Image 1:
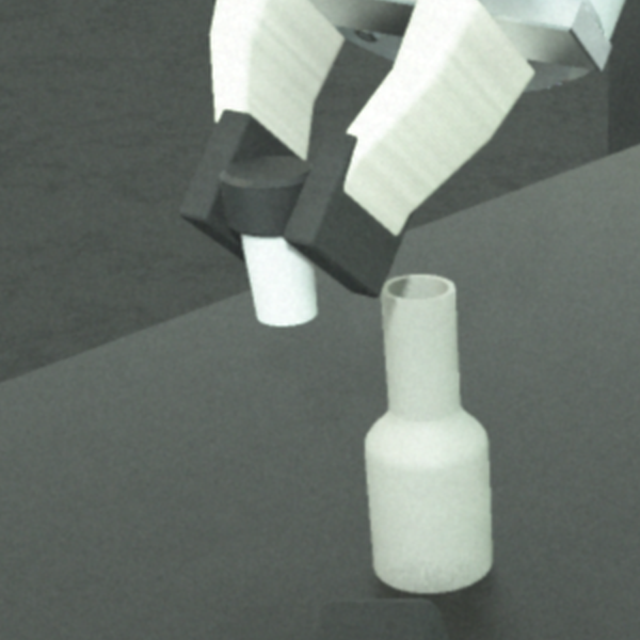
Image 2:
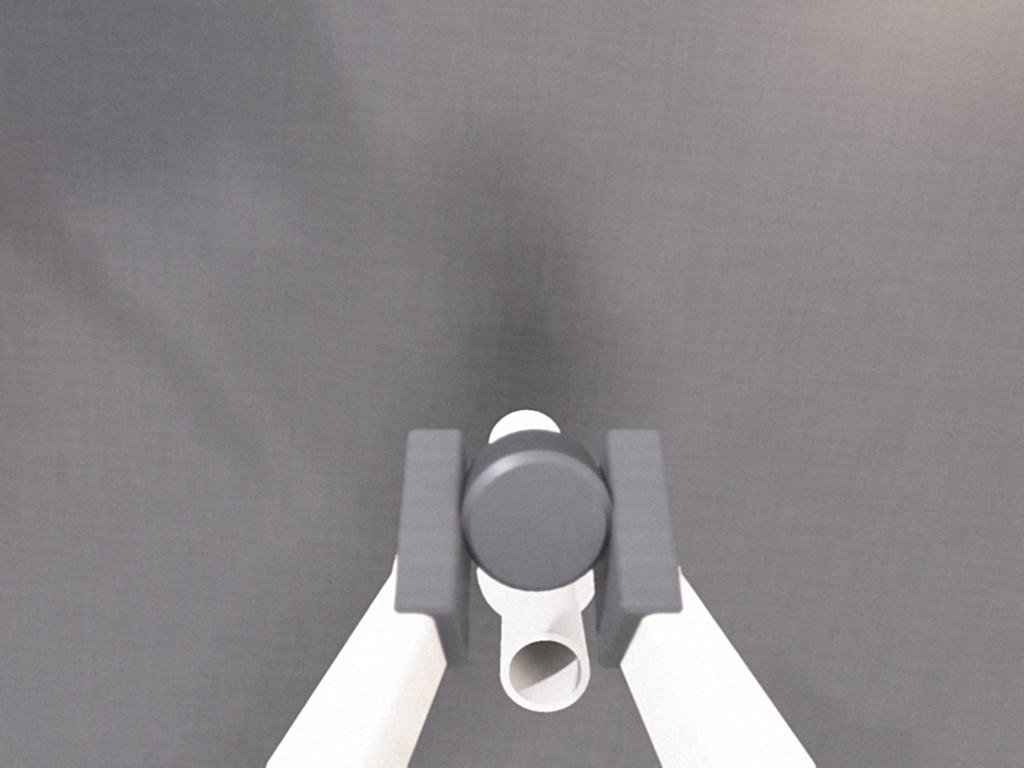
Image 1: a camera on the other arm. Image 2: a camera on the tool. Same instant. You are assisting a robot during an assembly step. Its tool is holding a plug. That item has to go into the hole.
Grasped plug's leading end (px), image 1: (287, 314)
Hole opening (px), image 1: (417, 288)
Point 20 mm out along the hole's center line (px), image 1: (412, 194)
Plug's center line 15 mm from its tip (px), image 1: (277, 234)
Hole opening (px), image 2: (545, 672)
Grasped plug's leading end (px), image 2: (526, 446)
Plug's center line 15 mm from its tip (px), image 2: (531, 485)
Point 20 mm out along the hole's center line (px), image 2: (550, 759)
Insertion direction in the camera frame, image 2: [0.00, -0.24, 0.97]
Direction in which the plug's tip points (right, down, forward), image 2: [-0.03, -0.24, 0.97]
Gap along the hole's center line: 10.2 mm
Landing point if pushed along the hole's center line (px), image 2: (525, 425)
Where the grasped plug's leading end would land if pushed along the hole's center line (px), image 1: (292, 366)
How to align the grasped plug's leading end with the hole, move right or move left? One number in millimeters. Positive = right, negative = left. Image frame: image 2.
0.8
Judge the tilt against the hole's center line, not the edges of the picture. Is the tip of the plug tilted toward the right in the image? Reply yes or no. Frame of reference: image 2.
no
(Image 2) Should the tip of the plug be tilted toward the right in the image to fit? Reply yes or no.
yes
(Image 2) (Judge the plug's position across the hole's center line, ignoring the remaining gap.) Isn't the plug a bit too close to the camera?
Yes
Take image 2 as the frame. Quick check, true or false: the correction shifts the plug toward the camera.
False
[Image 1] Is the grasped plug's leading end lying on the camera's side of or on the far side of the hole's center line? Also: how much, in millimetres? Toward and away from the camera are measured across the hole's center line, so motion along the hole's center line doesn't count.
35.7 mm to the camera's side
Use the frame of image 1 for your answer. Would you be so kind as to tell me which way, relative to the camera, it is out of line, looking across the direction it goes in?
Toward the camera
